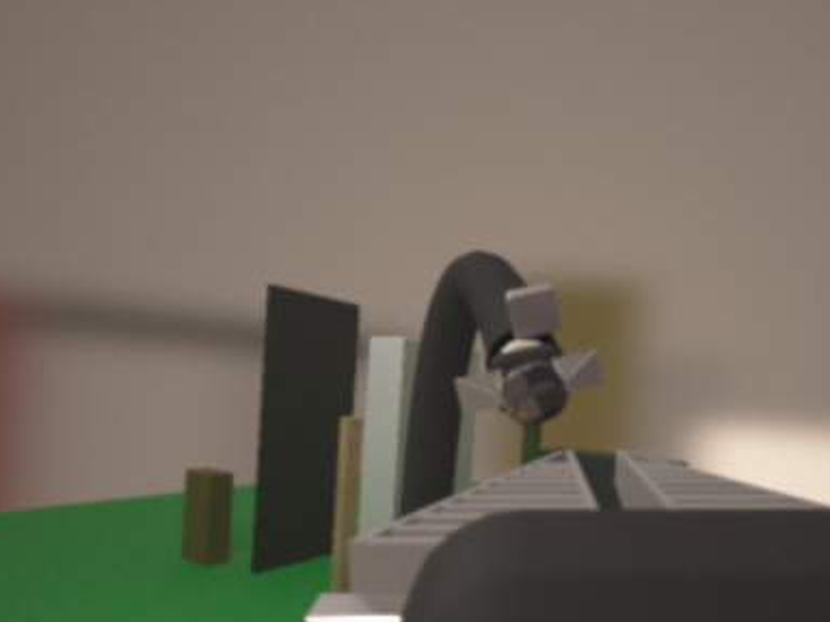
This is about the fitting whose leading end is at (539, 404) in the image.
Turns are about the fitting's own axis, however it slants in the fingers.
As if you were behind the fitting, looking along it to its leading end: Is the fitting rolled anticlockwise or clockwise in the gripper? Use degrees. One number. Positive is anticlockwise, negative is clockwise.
-13.8

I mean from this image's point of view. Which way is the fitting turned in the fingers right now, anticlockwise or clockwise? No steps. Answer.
anticlockwise

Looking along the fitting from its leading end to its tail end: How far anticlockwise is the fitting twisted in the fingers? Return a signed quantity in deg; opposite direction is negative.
13.8

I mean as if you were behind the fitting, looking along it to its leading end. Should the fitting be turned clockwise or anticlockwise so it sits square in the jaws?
anticlockwise
